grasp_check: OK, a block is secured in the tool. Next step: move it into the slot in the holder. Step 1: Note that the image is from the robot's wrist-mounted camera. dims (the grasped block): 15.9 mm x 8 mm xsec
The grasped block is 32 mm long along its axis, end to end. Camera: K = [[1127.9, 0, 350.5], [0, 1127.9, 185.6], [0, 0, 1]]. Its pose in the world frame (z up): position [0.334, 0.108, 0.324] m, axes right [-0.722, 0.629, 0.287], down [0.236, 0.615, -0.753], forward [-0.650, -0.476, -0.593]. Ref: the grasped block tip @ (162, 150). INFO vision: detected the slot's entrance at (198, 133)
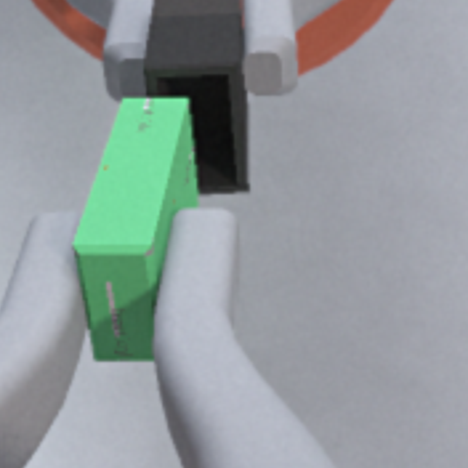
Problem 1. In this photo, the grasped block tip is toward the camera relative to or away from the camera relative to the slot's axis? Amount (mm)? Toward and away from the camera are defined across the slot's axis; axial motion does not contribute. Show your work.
Tip at (162, 150), slot at (198, 133)
Gap along the axis ≈ 1.9 mm
Pushed straight in, it lands at (163, 142)
Its miss has a component of 12.2 px away from the camera
Scale that way ≈ 6.6 px/mm
Offset = 12.2 / 6.6 = 1.8 mm
Answer: away, 1.8 mm
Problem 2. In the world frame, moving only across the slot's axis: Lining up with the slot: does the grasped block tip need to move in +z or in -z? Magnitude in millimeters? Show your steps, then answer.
Move right ≈ 4.3 mm, along [-0.79, 0.60, 0.13]
Move away from the camera ≈ -1.9 mm, along [-0.04, 0.16, -0.99]
z: 4.3 × 0.13 + -1.9 × -0.99 = 2.4 mm
Answer: +z, 2.4 mm
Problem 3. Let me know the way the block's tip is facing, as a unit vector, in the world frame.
[-0.67, -0.74, -0.08]
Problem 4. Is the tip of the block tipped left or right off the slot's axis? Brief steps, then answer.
Tip at (162, 150)
30 mm back along its center line: (123, 297)
If it were straight, that would be at (146, 297)
The difference has a component of 23.0 px left
At about 9.54 px/mm, that's 23.0 / 9.54 = 2.4 mm
Its tail end leans asin(2.4 / 30) = 5° that way, so its tip points right
Answer: right
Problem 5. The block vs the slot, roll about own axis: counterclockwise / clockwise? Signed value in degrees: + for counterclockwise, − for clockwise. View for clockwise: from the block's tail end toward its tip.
0
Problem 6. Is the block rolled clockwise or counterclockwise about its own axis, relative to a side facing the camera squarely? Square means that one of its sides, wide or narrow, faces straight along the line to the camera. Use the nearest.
counterclockwise
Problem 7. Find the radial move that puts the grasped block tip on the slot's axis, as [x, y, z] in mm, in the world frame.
[-3.3, 2.3, 2.4]
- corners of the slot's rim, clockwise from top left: (156, 77), (228, 73), (237, 185), (169, 189)
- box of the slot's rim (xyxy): [156, 73, 237, 189]
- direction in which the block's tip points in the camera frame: [0.00, -0.55, 0.83]
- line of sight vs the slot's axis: 31°
